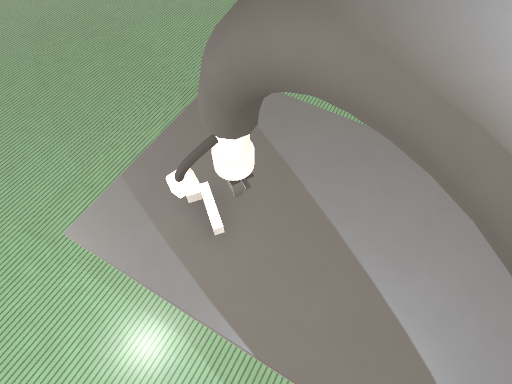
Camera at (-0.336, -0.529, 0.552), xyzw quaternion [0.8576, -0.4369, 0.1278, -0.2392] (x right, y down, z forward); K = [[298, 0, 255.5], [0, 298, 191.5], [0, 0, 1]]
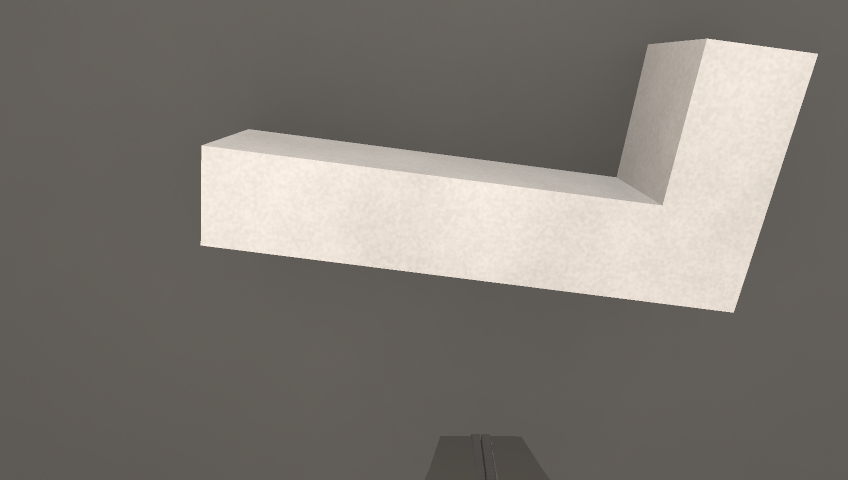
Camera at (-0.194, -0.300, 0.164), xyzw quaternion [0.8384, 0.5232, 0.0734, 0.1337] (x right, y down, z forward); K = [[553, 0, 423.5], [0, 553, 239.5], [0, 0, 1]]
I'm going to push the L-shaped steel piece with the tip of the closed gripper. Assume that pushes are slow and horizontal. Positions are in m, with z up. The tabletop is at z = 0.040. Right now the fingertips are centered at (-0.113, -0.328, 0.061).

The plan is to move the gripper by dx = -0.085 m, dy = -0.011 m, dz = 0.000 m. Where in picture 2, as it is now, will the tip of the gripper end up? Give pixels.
(232, 139)

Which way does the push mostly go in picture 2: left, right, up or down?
up

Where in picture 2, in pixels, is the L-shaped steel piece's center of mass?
(521, 195)

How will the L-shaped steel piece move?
It slides, and turns clockwise by about 20° (seen from above).
